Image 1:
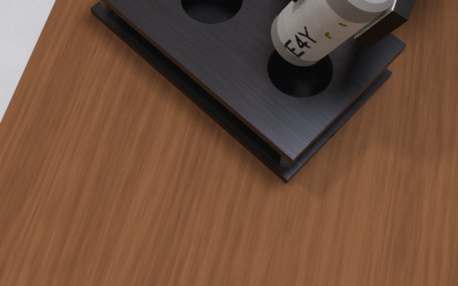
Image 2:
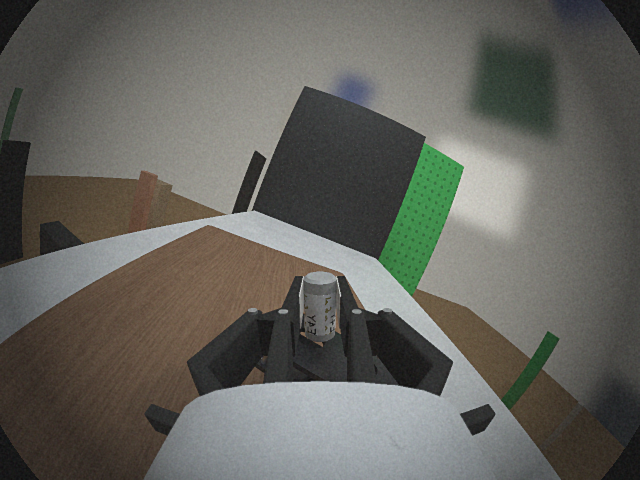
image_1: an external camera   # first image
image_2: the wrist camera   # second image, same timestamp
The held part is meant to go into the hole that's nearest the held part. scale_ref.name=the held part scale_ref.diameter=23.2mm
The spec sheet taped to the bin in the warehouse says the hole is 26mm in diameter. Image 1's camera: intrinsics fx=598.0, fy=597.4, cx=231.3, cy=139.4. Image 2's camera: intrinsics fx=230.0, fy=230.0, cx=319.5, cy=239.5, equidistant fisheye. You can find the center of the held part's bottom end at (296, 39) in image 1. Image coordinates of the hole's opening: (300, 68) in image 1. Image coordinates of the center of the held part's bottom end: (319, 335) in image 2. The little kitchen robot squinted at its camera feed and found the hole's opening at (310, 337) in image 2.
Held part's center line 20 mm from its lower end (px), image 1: (322, 16)
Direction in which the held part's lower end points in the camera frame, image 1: [-0.36, 0.25, 0.90]
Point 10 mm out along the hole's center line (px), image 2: (315, 328)
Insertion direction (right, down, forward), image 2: [-0.37, 0.92, 0.15]
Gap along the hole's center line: 8.9 mm
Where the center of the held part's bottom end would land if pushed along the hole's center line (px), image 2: (315, 343)
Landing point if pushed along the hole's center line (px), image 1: (293, 52)
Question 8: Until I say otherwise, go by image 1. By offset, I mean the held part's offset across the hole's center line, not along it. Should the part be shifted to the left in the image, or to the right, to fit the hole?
It should be shifted to the right.
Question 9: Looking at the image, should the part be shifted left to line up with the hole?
No
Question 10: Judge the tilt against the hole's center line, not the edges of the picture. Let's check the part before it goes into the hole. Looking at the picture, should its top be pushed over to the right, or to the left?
Left
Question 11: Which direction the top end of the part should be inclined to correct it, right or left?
It should be inclined to the left.
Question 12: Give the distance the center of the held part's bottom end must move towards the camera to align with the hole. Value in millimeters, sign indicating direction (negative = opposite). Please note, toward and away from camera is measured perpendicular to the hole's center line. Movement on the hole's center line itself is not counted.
6.7
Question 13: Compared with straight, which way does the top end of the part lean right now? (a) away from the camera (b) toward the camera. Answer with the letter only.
b
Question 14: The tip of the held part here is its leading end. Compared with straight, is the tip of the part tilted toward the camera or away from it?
The tip is tilted 3° away from the camera.
